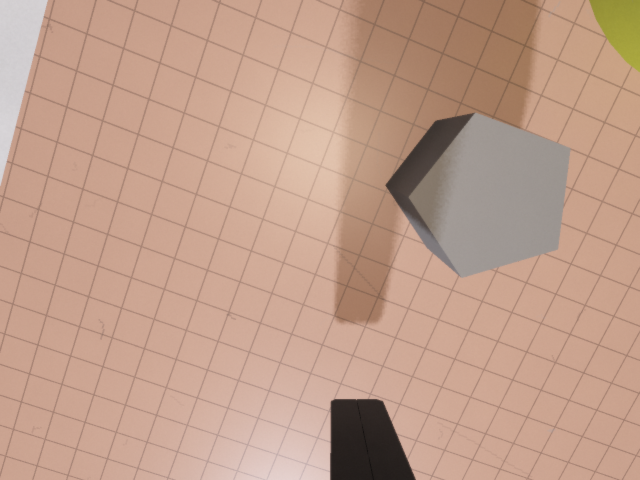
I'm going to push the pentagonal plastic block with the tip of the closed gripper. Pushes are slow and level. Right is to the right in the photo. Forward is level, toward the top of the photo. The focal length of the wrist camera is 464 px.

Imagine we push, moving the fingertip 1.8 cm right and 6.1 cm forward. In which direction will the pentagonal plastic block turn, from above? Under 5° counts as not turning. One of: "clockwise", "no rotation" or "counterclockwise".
clockwise
